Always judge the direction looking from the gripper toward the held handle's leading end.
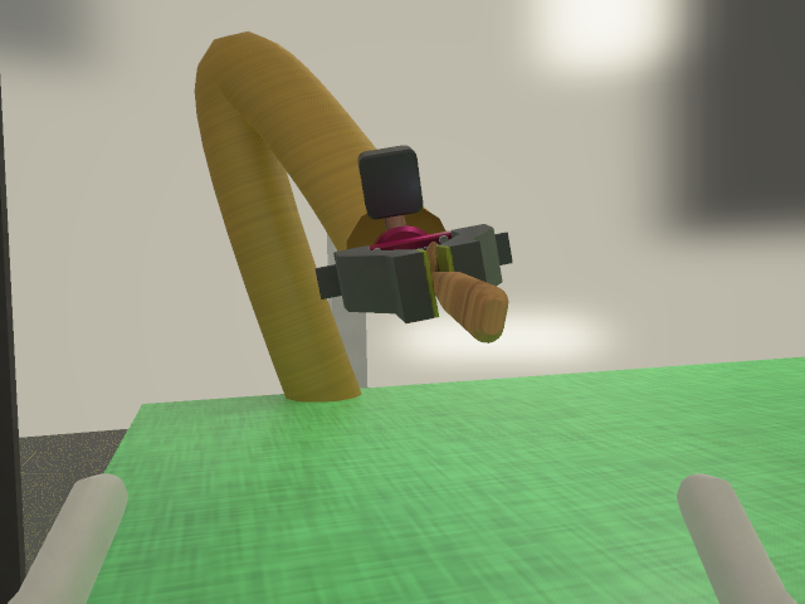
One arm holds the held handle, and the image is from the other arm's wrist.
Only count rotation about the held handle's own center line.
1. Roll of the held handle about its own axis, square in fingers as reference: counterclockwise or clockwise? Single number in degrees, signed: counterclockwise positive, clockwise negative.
20.6

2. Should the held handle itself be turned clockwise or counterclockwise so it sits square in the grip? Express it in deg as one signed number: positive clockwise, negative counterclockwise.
20.6
